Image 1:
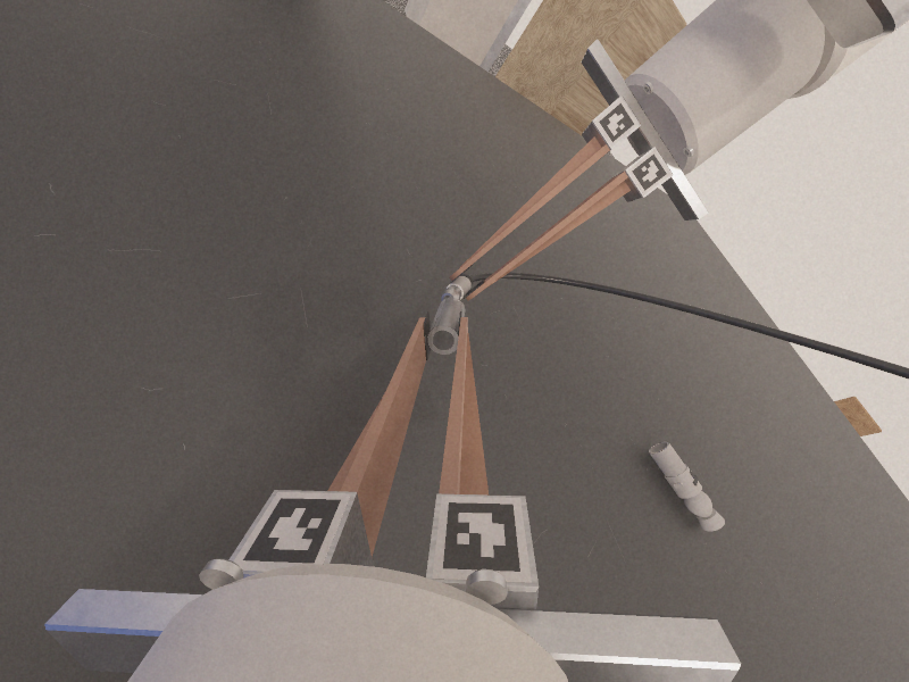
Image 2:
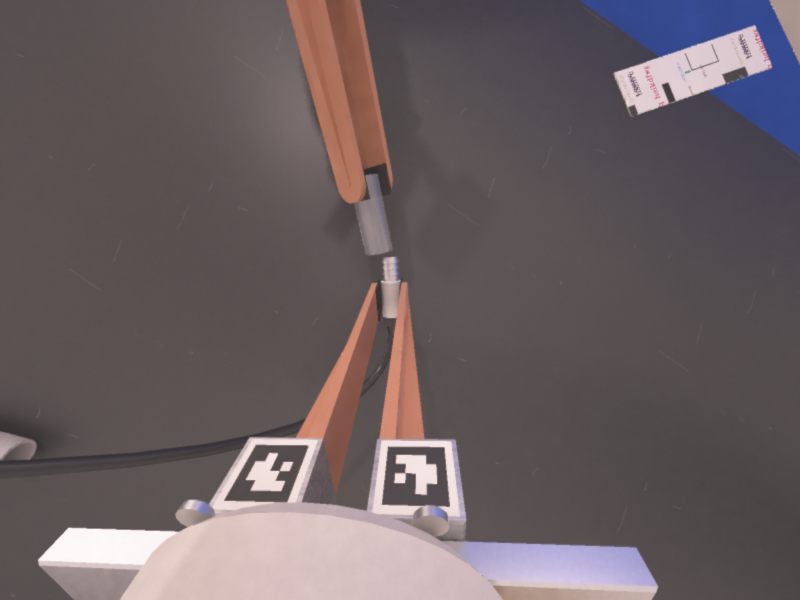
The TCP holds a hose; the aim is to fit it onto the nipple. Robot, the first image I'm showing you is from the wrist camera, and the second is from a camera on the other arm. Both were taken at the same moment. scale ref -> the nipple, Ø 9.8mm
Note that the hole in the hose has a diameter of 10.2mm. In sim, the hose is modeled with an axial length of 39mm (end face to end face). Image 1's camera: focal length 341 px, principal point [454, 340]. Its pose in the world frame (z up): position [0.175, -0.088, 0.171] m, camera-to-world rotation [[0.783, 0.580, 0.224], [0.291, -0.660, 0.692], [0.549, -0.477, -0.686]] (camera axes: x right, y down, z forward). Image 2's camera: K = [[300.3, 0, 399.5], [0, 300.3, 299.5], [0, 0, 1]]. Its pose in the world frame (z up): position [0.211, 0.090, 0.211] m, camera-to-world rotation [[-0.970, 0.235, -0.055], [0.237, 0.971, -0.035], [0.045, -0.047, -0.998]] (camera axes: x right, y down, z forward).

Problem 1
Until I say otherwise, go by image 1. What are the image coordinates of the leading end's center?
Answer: [452, 309]
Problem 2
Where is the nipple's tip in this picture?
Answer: [447, 299]
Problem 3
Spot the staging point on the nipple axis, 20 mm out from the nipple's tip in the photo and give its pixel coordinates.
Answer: [436, 310]
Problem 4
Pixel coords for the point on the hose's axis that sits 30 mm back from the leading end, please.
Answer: [445, 332]
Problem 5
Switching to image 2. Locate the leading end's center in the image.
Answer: [379, 252]
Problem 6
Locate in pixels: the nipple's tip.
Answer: [390, 256]
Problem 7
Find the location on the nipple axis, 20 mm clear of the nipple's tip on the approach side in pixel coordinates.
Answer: [388, 218]
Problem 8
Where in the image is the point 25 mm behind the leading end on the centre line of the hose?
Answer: [369, 205]
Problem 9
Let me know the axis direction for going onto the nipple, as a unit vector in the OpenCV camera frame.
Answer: [0.04, 0.98, 0.21]
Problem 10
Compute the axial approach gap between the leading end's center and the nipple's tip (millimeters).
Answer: 2.6 mm
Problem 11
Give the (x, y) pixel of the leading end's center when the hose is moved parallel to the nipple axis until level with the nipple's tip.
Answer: [379, 257]
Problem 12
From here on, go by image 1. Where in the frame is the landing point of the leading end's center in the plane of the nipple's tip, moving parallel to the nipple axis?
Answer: [453, 308]
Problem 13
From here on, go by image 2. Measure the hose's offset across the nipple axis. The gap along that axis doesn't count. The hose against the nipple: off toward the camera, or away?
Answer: away
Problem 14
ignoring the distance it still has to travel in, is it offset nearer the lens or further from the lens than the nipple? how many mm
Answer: further from the lens, 1.5 mm
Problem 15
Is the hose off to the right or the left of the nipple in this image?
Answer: The left
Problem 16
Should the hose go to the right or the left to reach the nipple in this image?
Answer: The right
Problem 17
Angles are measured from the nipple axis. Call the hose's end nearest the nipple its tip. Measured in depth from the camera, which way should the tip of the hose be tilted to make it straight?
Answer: Toward the camera
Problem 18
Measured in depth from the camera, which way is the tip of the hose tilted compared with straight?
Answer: Away from the camera
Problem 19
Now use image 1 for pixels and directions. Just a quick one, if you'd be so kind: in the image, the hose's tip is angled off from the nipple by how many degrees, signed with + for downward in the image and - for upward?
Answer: -2°
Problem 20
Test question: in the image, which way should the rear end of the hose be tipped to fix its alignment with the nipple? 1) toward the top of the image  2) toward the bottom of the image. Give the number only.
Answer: 1
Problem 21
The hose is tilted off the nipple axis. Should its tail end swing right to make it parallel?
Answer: no
